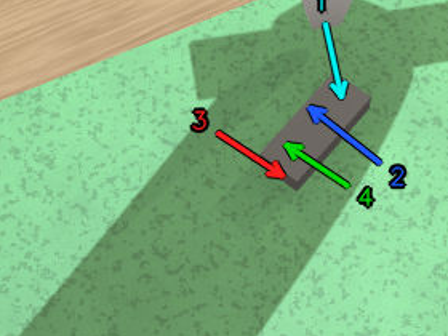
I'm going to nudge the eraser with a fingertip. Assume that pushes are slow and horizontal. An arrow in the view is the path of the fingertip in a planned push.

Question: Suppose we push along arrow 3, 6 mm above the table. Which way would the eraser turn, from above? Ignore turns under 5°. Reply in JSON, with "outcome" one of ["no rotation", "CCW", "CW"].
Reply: {"outcome": "CCW"}

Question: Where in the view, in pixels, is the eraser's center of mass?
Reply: [315, 130]

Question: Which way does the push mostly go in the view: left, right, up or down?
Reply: right

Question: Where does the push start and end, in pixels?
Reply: From [218, 133] to [282, 175]
